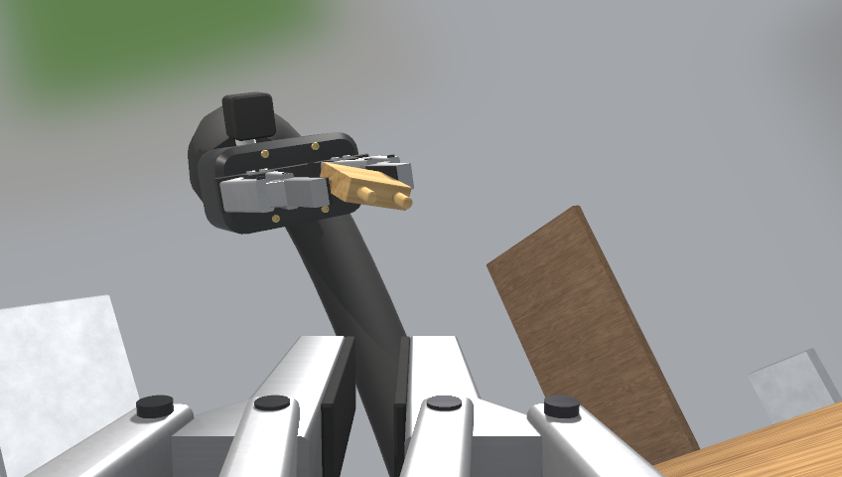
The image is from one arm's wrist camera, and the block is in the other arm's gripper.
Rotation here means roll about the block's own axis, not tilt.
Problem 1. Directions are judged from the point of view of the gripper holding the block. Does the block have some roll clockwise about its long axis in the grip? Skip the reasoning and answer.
No
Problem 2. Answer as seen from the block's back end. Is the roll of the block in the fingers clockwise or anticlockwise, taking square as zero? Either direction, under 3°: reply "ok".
Anticlockwise
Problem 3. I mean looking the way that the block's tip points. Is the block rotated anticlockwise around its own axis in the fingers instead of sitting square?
Yes
